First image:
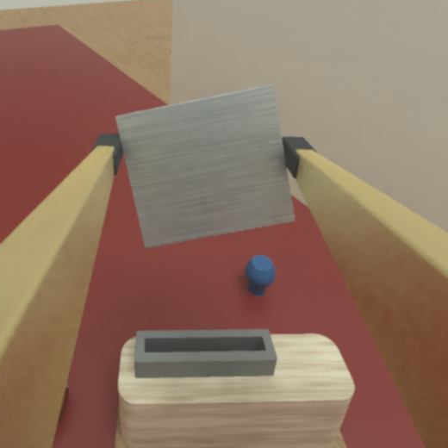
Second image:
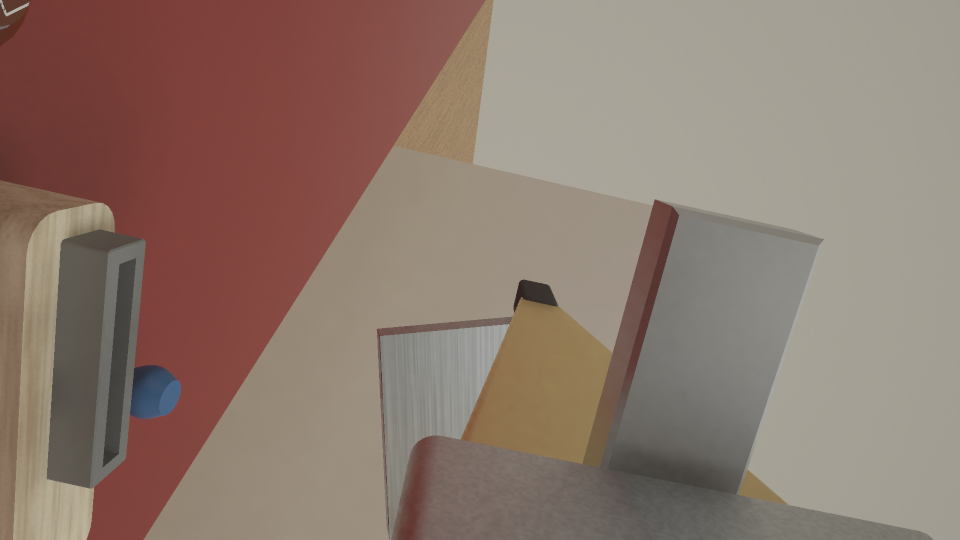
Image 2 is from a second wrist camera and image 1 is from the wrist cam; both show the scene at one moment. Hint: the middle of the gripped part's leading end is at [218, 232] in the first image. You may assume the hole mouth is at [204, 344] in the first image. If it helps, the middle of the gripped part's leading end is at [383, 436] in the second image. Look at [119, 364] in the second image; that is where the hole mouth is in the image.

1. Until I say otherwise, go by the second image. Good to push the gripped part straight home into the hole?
No. Tilt the gripped part's back end 19° toward the bottom of the picture and 10° nearer to the camera, pivoting on its leading end. Shift the gripped part 3.2 mm toward the top of the picture and 5.5 mm further from the camera. Then guide it straight in.
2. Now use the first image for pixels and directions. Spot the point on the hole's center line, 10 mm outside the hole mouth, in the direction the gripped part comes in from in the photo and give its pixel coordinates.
[206, 329]
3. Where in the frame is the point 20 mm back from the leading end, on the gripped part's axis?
[208, 178]
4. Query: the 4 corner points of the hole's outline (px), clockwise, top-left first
[144, 338], [262, 336], [266, 350], [144, 352]
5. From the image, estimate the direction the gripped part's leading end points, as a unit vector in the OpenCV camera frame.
[0.20, 0.97, 0.14]
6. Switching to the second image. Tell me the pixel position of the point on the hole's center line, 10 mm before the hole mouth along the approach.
[158, 373]
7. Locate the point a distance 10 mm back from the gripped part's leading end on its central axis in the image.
[424, 431]
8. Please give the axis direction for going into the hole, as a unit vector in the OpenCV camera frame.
[-0.98, -0.22, 0.00]
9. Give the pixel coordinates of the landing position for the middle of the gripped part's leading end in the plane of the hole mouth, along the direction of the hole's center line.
[103, 375]
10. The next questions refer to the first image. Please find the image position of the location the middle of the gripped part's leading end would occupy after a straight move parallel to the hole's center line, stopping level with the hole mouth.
[206, 357]
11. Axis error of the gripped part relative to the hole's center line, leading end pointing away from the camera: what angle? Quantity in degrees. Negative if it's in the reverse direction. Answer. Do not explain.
-15
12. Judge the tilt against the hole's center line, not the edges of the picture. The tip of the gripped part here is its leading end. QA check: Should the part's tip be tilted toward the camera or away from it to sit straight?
The tip should be tilted 15° away from the camera.
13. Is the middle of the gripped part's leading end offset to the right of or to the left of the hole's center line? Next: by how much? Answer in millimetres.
1.4 mm right
